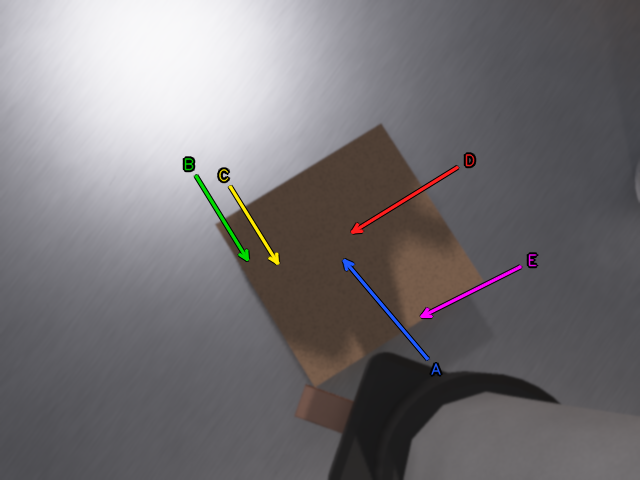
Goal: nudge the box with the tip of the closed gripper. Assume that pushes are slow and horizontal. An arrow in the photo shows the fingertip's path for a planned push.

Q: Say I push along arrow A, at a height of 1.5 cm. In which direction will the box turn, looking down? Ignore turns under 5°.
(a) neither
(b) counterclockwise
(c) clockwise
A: a
